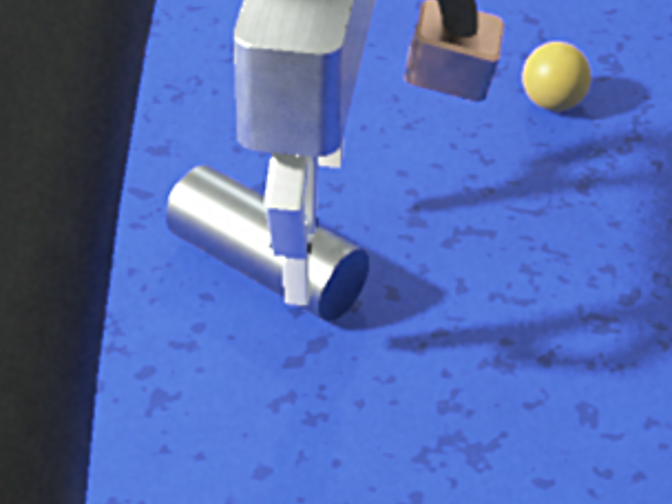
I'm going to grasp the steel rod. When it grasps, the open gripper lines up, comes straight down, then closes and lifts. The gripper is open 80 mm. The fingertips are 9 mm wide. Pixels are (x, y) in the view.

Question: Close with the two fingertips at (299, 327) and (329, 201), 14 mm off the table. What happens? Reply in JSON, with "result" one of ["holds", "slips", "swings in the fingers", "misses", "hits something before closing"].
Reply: {"result": "swings in the fingers"}
